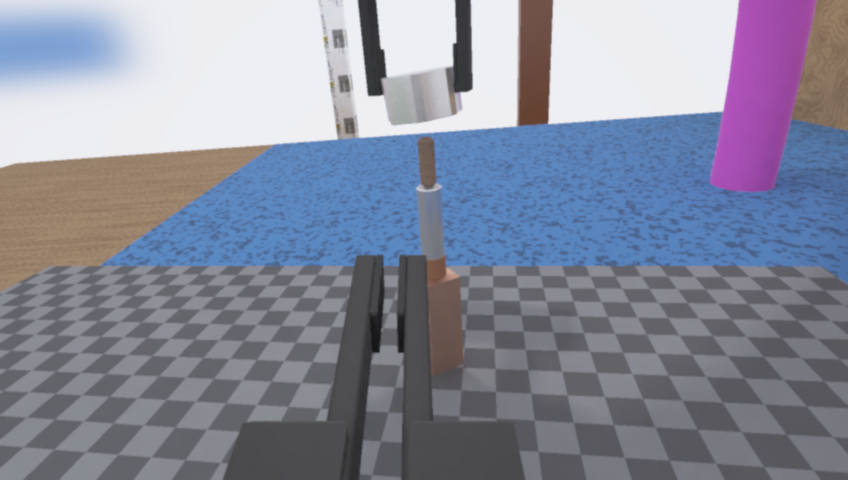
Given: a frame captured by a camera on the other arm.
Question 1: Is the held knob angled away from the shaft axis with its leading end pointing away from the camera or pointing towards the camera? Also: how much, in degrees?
1° towards
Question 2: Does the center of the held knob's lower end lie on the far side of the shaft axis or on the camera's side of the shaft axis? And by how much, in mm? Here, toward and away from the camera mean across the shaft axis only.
Unclear from this view: probably between 3 mm to the camera's side and 7 mm to the far side. A closer look or another angle would help.
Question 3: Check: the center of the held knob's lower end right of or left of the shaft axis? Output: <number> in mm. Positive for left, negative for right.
0
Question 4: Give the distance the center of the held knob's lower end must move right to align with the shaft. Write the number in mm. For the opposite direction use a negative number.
0
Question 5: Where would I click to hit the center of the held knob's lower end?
(425, 116)
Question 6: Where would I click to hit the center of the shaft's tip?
(425, 137)
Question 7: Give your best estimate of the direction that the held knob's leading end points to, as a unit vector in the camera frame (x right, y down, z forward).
[0.17, 0.92, 0.36]
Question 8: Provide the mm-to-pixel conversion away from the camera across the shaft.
0.4
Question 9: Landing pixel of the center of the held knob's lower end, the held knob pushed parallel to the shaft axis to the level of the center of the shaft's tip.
(426, 136)
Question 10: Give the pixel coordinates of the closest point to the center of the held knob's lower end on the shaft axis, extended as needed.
(424, 117)
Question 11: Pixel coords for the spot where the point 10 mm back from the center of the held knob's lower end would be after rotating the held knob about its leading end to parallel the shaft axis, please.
(423, 93)
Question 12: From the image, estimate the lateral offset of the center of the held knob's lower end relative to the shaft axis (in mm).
1
